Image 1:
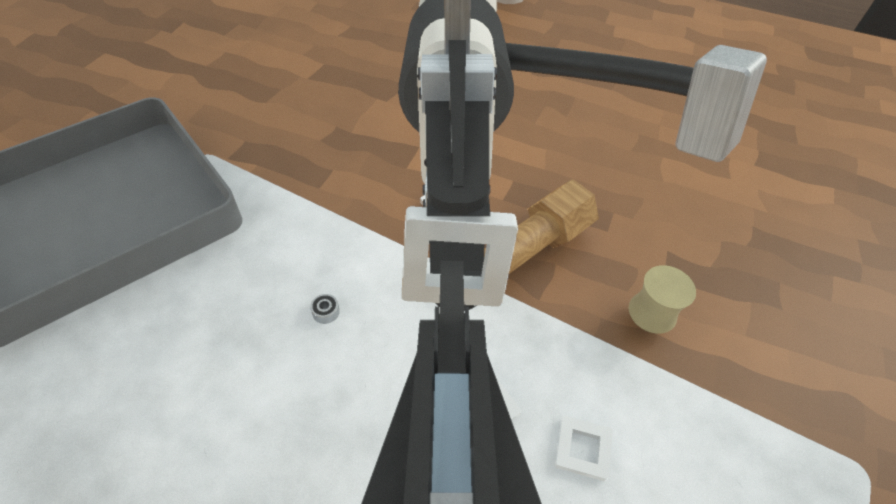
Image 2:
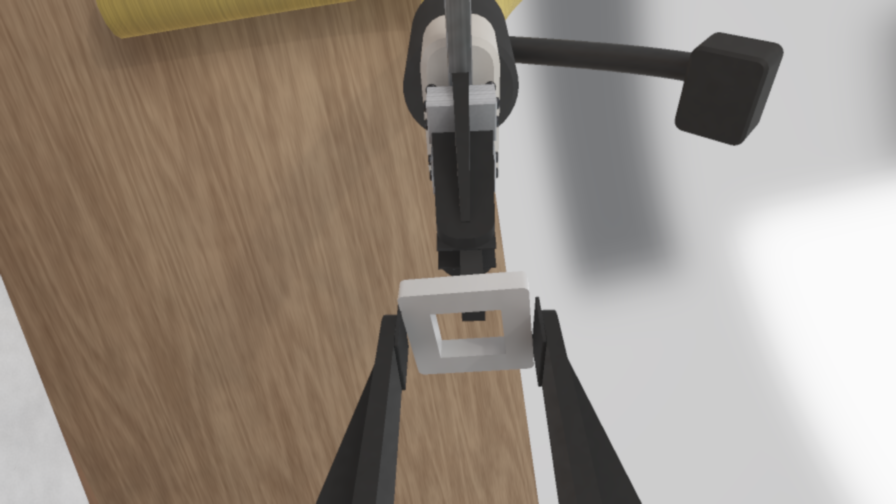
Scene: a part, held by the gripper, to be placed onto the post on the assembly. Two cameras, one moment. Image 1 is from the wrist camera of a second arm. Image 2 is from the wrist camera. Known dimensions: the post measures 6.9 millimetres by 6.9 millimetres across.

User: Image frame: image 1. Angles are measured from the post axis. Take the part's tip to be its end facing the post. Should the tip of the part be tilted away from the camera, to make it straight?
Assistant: Yes
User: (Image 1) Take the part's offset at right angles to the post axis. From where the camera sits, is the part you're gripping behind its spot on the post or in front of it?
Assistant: Behind
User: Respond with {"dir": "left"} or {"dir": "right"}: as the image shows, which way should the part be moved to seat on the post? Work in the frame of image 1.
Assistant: {"dir": "left"}
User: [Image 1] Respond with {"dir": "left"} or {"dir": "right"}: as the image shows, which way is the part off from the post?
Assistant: {"dir": "right"}
